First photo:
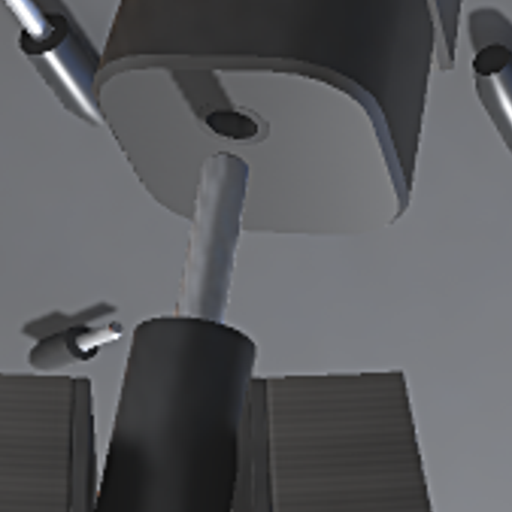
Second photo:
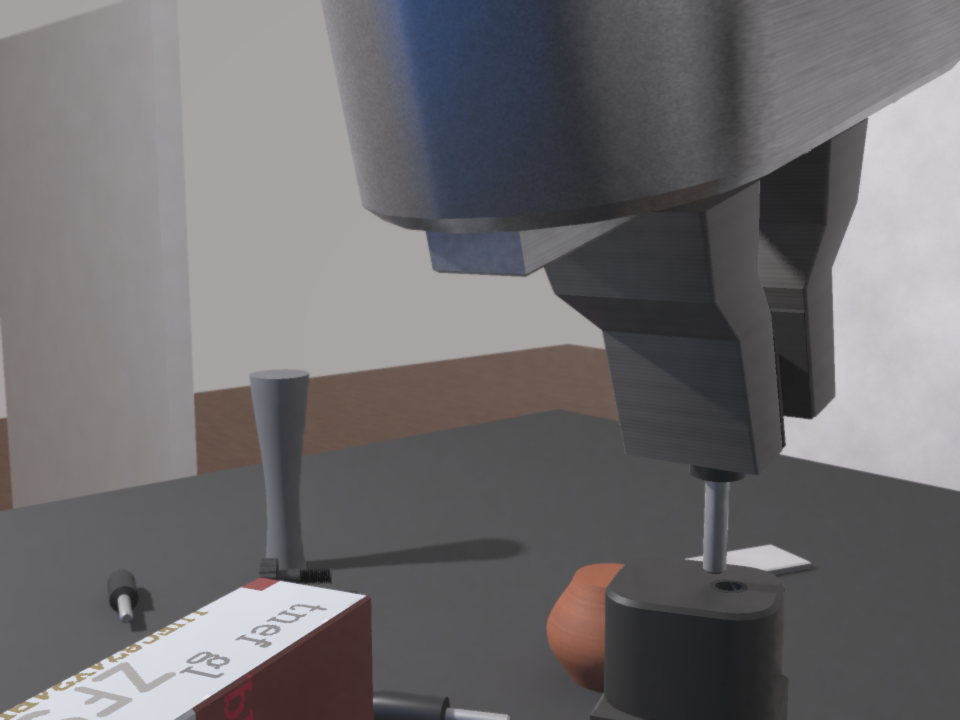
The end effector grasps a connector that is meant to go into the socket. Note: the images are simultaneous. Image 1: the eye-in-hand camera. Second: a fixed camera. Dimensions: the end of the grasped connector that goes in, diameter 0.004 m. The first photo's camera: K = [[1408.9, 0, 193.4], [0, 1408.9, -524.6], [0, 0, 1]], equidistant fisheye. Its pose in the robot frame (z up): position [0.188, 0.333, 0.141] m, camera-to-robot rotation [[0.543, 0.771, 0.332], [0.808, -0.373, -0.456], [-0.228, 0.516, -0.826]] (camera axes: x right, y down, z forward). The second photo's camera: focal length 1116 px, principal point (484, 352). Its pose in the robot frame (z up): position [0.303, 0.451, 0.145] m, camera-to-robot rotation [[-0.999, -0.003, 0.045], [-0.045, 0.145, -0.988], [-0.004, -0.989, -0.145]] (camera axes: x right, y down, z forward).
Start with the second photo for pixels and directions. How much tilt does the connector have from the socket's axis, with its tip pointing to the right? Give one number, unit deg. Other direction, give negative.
-0.5
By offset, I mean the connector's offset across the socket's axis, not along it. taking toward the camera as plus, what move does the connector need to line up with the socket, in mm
+1.0 mm
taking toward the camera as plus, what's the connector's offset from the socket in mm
-1.0 mm
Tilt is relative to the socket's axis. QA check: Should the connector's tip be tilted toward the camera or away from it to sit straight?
The tip should be tilted 4.8° toward the camera.
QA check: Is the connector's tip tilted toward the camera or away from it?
The tip is tilted 4.8° away from the camera.
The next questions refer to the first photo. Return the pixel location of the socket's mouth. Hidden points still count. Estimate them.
(232, 124)
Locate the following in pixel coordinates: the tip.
(227, 161)
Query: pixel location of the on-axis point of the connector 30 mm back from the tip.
(169, 478)
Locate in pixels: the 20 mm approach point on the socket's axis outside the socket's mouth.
(177, 328)
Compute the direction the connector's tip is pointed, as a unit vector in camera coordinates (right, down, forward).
[0.16, -0.49, 0.86]
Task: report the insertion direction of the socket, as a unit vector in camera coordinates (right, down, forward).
[0.23, -0.52, 0.83]
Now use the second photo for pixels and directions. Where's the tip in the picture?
(714, 570)
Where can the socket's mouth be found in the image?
(728, 586)
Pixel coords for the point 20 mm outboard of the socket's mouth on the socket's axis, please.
(731, 473)
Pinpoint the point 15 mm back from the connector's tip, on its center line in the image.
(717, 489)
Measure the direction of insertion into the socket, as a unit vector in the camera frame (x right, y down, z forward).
[0.00, 0.99, 0.14]
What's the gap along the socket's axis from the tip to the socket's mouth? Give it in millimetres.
2.3 mm
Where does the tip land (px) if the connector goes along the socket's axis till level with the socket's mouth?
(714, 583)
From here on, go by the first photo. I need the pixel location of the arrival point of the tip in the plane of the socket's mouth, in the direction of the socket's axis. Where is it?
(232, 140)
